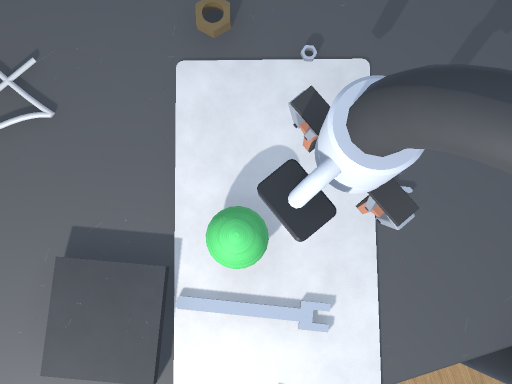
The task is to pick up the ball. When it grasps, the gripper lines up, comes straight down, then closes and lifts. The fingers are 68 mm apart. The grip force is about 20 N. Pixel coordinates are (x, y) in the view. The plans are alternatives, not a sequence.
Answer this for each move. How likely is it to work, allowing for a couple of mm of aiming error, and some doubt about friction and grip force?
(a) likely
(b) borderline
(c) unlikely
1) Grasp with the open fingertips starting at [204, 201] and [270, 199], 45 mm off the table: c
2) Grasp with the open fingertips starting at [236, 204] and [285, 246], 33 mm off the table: c
